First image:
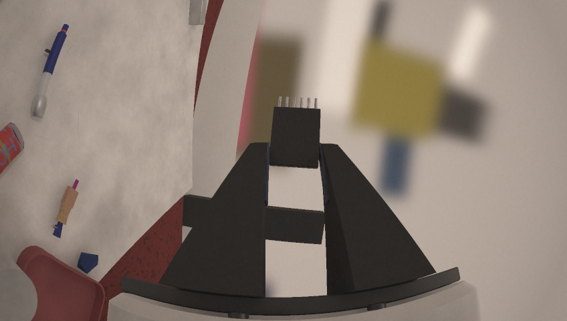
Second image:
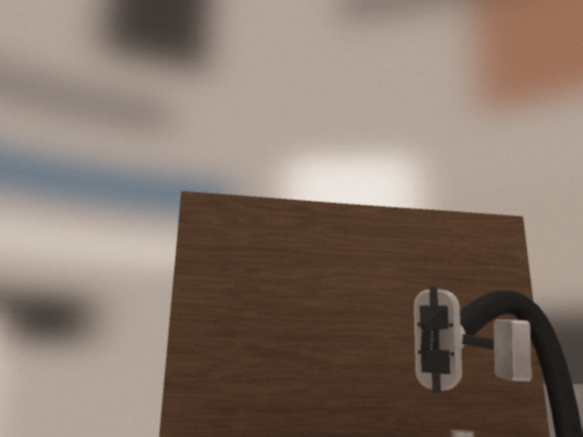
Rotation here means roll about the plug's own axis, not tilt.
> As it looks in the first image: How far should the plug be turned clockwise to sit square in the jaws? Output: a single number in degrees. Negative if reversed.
+6

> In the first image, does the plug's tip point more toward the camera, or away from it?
Away
